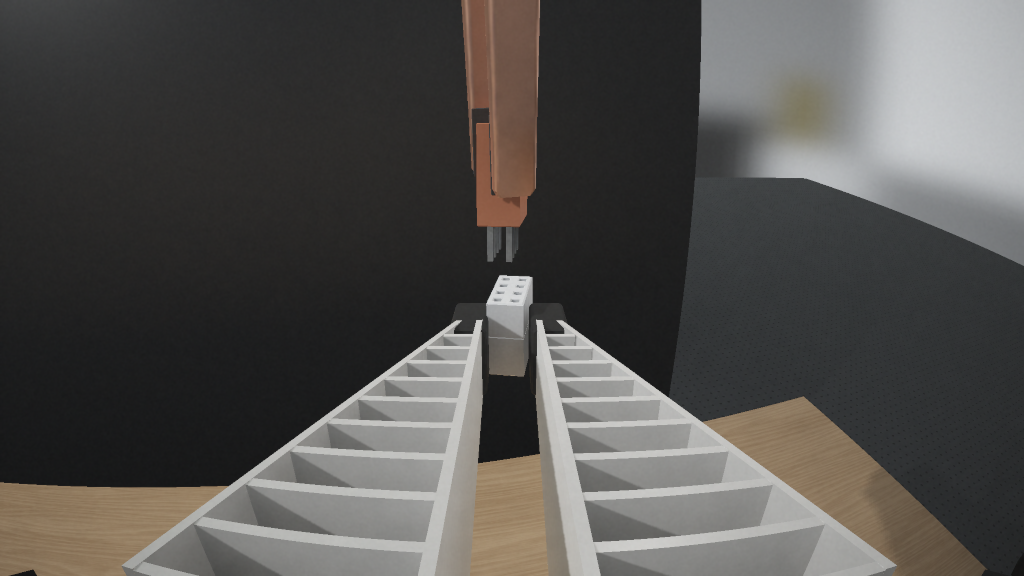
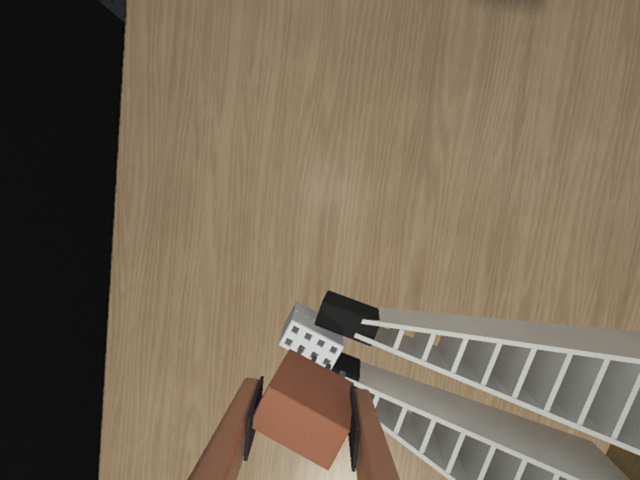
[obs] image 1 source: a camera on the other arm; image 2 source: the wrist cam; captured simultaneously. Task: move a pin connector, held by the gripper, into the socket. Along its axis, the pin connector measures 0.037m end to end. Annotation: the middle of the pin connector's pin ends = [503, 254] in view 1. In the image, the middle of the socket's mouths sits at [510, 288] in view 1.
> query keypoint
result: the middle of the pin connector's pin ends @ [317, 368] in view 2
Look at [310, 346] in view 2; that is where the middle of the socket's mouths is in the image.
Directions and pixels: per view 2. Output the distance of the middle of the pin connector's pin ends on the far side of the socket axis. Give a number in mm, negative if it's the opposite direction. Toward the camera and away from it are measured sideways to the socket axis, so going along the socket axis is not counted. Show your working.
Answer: View 2: tip at [317, 368], socket at [310, 346]
View 1: tip at [503, 254], socket at [510, 288]
Let g be the gap along the axis, d the offset away from view 2's camera, and s the offset to the right in view 2
s ≈ 2.7 mm
In view 2 it looks 6.8 mm out along the axis: 0.38 g + 0.93 d - 0.02 s = 6.8
In view 1 it looks 9.6 mm out along the axis: 0.91 g - 0.11 d - 0.39 s = 9.6
Solving: g = 12.0 mm, d = 2.5 mm
Answer: 2.5
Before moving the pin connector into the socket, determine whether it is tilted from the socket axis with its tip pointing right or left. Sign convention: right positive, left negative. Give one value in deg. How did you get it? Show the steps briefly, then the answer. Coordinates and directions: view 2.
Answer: Tip at [317, 368]
30 mm back along its center line: [302, 414]
If it were straight, that would be at [315, 422]
The difference has a component of 13.7 px left
At about 4.03 px/mm, that's 13.7 / 4.03 = 3.4 mm
Its tail end leans asin(3.4 / 30) = 7° that way, so its tip points right
Answer: 7
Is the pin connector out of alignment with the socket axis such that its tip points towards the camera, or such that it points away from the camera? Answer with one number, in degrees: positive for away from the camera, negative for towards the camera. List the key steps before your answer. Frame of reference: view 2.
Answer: If it were straight, the pin connector would be seen about 25° from end-on
It's seen about 23° from end-on
Its tail end leans 25 - 23 = 2° towards the camera, so its tip points away from the camera
Answer: 2
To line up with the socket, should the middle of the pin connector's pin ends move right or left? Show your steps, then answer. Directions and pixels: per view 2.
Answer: Tip at [317, 368], socket at [310, 346]
Gap along the axis ≈ 12.0 mm
Pushed straight in, it lands at [318, 353]
Its miss has a component of 7.8 px right
Scale that way ≈ 2.85 px/mm
Offset = 7.8 / 2.85 = 2.7 mm
Answer: left
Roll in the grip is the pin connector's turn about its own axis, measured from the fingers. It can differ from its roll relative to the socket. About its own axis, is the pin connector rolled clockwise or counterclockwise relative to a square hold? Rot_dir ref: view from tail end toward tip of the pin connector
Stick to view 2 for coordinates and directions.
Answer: clockwise
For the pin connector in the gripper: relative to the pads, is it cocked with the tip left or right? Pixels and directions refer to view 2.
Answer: right
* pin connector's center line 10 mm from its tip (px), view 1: [503, 219]
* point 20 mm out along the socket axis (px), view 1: [509, 224]
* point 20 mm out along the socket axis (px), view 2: [308, 371]
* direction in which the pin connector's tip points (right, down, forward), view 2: [0.14, -0.06, 0.99]
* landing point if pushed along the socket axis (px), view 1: [504, 293]
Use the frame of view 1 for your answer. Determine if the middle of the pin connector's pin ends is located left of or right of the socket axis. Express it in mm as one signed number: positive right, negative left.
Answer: -1.7
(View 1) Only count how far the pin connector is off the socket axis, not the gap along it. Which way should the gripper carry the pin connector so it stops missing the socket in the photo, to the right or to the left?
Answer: It should carry it to the right.
